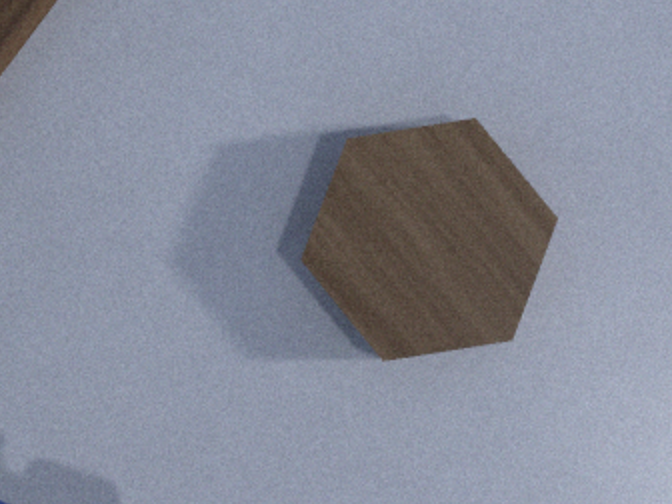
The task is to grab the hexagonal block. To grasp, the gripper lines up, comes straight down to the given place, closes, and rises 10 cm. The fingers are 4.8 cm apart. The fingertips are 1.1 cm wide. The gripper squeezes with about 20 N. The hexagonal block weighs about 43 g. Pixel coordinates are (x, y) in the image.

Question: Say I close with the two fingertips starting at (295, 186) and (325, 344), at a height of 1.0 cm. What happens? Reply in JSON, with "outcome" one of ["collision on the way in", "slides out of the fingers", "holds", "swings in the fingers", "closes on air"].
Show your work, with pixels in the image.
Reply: Way in: clear.
The fingers overlap it by 0.9 cm from their tips.
They meet a corner or a slope.
That's too steep for friction to hold.
Answer: {"outcome": "slides out of the fingers"}
